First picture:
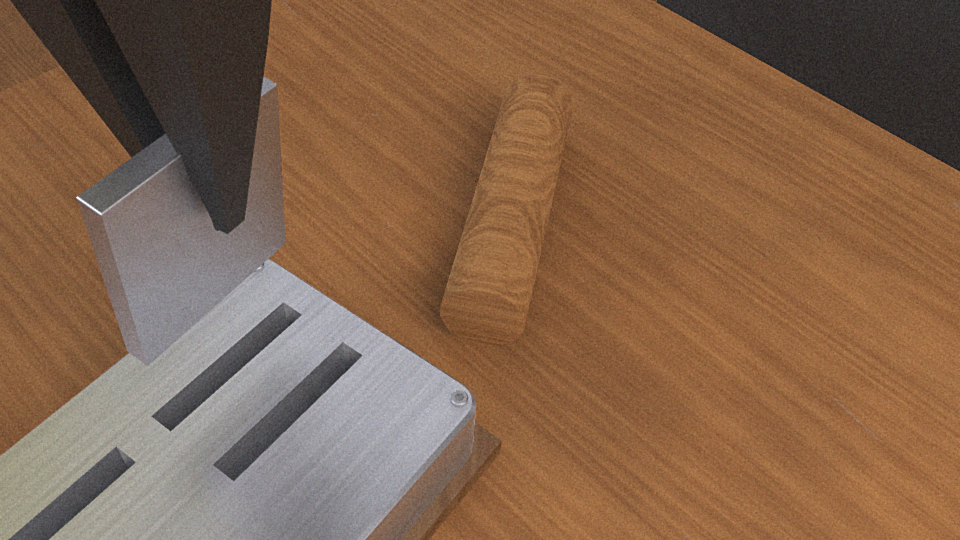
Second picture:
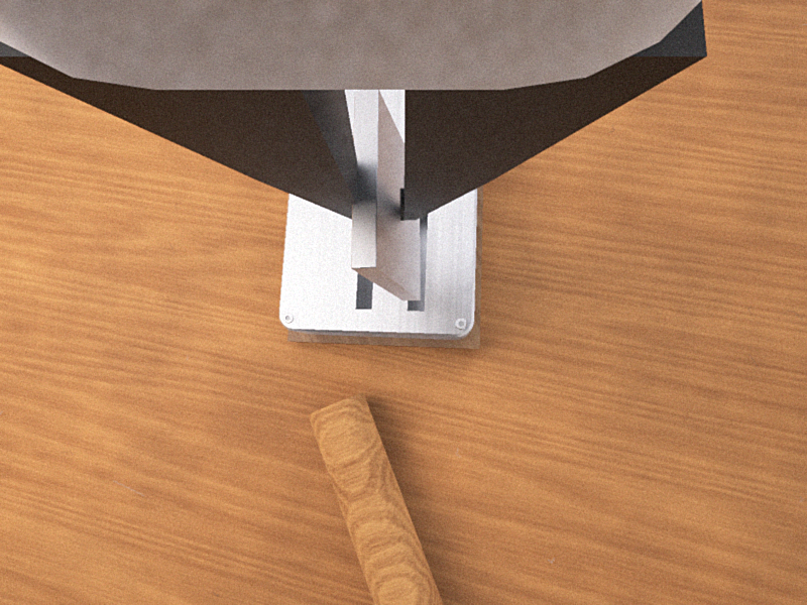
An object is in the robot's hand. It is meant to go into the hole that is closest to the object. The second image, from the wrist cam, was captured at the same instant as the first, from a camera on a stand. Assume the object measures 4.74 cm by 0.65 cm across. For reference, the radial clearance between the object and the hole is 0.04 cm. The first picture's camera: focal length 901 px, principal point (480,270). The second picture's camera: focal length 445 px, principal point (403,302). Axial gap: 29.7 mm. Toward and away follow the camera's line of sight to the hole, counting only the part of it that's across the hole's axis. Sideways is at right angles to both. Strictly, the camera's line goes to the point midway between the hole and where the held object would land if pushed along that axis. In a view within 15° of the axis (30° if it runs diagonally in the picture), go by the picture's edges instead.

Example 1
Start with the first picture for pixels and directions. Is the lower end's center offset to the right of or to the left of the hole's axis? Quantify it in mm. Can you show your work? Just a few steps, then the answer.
Lower end at (210,294), hole at (230,363)
Gap along the axis ≈ 29.7 mm
Pushed straight in, it lands at (230,363)
Its miss has a component of 0.0 px left
Scale that way ≈ 3.82 px/mm
Offset = 0.0 / 3.82 = 0.0 mm
Final answer: 0.0 mm
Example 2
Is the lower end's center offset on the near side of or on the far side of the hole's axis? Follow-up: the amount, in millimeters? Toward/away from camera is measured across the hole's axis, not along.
0.0 mm
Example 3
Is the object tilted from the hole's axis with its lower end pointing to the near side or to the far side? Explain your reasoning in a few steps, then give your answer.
If it were straight, the object would be seen about 41° from end-on
It's seen about 35° from end-on
Its back end leans 41 - 35 = 6° to the near side, so its lower end points to the far side
Final answer: Far side
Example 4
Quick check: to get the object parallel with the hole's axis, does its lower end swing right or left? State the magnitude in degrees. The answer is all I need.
Right, 3 deg
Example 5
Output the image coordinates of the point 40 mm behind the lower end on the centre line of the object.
(192,187)
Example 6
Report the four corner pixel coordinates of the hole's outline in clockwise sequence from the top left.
(151,416), (283,302), (302,314), (170,431)
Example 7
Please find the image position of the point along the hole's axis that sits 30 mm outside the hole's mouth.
(210,293)
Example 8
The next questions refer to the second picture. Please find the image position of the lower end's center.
(411,237)
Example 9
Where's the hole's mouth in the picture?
(417,256)
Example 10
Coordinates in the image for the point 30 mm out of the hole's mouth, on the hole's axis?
(411,237)
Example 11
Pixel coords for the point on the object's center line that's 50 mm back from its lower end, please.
(371,184)
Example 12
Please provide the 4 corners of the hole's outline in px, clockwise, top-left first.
(411,203), (428,203), (424,311), (407,310)
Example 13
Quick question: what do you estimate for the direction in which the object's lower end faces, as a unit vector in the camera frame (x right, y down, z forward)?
[0.23, 0.14, 0.96]
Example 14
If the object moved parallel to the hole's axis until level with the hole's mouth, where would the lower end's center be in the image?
(417,256)
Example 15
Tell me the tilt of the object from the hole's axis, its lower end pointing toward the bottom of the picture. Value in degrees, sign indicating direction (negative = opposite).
0
